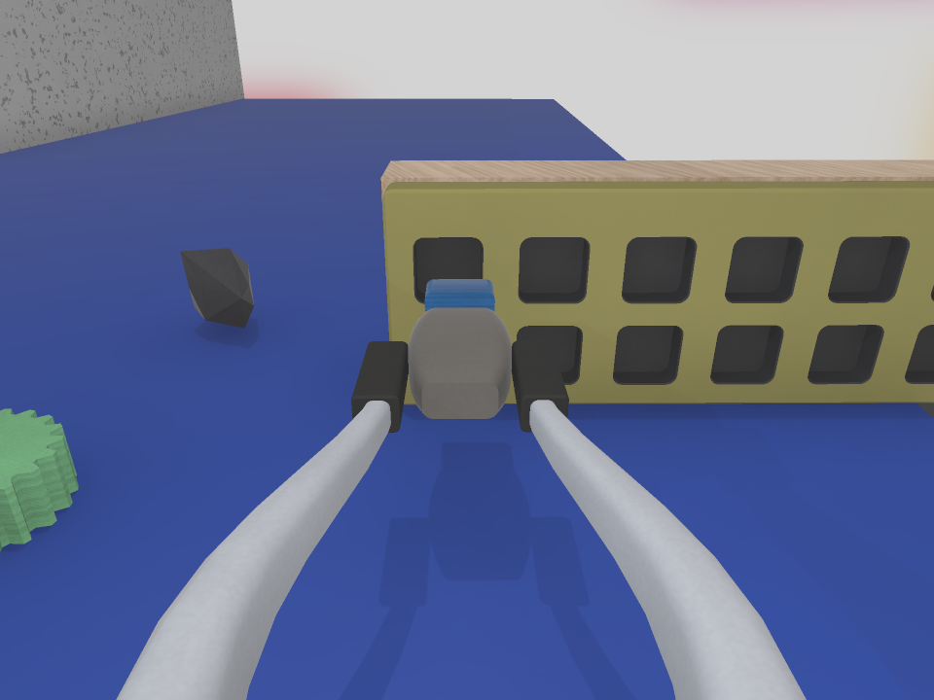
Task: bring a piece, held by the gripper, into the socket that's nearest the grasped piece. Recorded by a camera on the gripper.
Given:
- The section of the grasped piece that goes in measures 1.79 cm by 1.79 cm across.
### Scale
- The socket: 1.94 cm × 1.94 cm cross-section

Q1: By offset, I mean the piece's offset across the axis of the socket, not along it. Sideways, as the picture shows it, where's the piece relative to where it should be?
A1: Too far right
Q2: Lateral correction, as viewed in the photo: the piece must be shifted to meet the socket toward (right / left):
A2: Left
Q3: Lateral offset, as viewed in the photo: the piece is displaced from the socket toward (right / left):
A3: Right
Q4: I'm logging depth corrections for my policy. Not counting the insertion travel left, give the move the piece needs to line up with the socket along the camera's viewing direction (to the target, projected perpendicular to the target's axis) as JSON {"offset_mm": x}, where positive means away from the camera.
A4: {"offset_mm": -6}
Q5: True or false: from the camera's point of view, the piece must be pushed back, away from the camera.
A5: False
